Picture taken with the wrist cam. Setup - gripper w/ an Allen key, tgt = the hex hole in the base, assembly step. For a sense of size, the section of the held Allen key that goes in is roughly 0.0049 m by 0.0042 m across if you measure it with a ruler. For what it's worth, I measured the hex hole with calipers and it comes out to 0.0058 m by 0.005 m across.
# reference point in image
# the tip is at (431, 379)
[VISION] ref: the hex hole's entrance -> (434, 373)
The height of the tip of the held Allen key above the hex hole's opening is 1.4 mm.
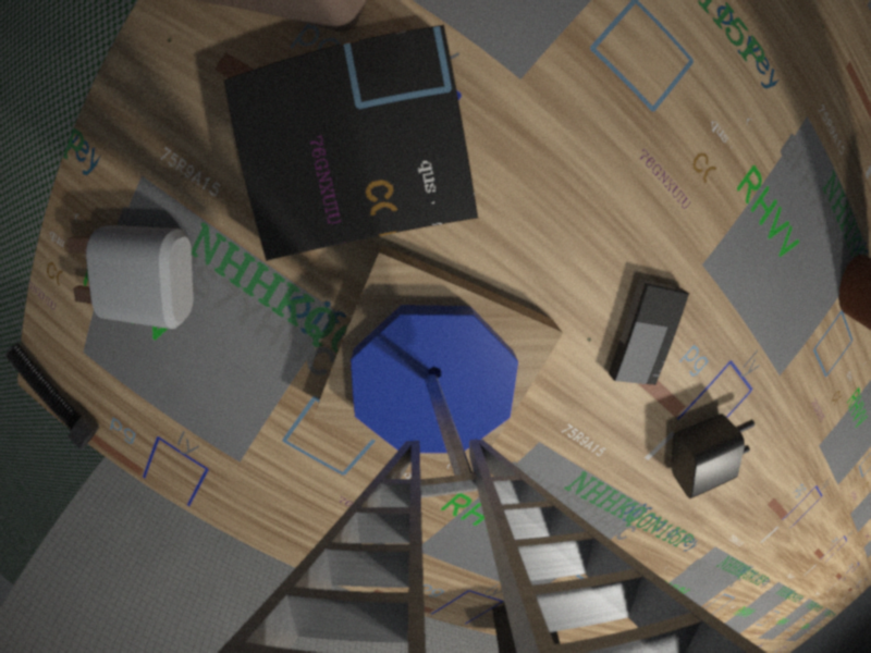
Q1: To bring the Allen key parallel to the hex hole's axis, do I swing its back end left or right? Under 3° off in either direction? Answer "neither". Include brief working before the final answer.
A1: Tip at (431, 379)
50 mm back along its center line: (464, 477)
If it were straight, that would be at (437, 479)
The difference has a component of 27.2 px right
At about 3.98 px/mm, that's 27.2 / 3.98 = 6.8 mm
Its back end leans asin(6.8 / 50) = 8° that way, so its tip points left
So: Left
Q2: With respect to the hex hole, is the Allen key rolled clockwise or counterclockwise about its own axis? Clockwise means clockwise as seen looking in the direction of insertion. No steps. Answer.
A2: Counterclockwise
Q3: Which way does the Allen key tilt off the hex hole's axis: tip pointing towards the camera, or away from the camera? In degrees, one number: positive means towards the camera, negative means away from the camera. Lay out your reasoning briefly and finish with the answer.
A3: If it were straight, the Allen key would be seen about 31° from end-on
It's seen about 32° from end-on
Its back end leans 32 - 31 = 1° away from the camera, so its tip points towards the camera
So: 1
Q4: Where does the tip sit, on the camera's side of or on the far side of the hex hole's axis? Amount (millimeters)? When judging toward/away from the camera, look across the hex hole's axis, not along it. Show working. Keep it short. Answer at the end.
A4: Tip at (431, 379), hex hole at (434, 373)
Gap along the axis ≈ 1.4 mm
Pushed straight in, it lands at (431, 377)
Its miss has a component of 4.2 px away from the camera
Scale that way ≈ 2.47 px/mm
Offset = 4.2 / 2.47 = 1.7 mm
So: Far side, 1.7 mm
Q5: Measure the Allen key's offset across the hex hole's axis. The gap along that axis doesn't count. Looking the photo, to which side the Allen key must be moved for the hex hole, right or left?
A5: Right
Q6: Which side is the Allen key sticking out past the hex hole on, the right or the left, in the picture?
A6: left
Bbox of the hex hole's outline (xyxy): [426, 366, 441, 379]
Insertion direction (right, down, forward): [-0.04, -0.40, 0.92]
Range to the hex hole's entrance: 15.0 cm
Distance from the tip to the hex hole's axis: 2.1 mm
